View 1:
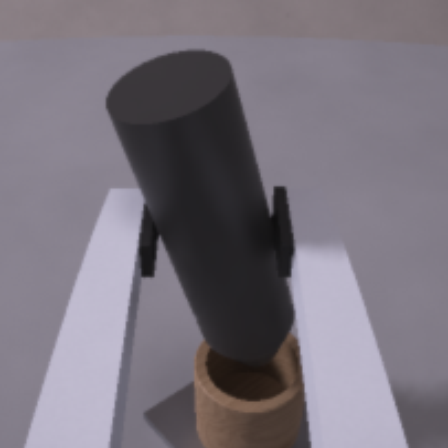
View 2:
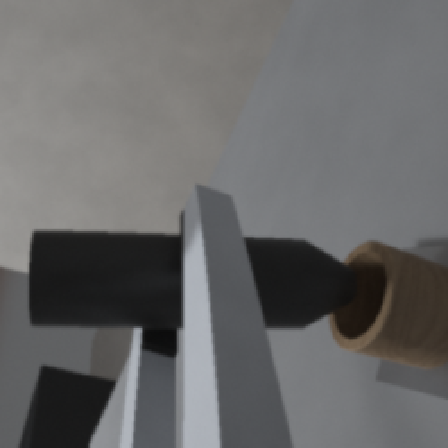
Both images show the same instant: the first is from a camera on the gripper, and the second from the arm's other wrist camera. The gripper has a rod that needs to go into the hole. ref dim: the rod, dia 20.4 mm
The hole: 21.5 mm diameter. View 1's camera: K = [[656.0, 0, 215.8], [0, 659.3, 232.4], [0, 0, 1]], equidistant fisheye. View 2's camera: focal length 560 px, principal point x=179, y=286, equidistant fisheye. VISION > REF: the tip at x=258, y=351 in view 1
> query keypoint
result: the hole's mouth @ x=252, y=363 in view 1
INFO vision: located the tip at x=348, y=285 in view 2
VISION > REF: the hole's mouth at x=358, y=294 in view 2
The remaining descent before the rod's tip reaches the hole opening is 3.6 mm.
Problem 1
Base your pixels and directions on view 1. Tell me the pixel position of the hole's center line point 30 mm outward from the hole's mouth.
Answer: x=258, y=269

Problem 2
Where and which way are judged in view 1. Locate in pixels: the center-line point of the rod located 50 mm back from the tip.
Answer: x=202, y=186

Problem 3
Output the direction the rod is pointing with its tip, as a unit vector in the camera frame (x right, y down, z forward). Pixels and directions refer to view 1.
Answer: [0.24, 0.70, 0.68]

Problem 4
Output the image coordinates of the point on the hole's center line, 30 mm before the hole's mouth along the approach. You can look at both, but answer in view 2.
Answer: x=246, y=262

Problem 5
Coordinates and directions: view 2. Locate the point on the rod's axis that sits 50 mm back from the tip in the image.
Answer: x=133, y=280

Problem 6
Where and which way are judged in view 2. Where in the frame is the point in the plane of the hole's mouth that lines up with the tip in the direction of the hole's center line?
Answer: x=360, y=288

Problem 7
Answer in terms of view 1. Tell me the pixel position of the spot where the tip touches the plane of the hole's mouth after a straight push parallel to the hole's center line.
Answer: x=257, y=360

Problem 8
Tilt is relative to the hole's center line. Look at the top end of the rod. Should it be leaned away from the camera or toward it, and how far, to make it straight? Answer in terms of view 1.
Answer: Away from the camera, 4.6 degrees

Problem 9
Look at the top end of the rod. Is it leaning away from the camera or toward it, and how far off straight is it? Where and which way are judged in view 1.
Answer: Toward the camera, 4.6 degrees

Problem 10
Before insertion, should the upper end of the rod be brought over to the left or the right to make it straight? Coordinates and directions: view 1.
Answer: right

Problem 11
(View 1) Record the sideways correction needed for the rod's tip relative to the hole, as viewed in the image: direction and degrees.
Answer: Left, 13.5°

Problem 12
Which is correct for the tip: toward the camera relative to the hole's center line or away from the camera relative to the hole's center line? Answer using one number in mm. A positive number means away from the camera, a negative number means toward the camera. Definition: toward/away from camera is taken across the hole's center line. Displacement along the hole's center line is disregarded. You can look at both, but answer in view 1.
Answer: 0.7

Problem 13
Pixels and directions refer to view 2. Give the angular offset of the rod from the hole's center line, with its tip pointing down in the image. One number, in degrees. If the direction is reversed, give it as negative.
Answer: -13.5

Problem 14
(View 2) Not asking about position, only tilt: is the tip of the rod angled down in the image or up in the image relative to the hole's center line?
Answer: Up
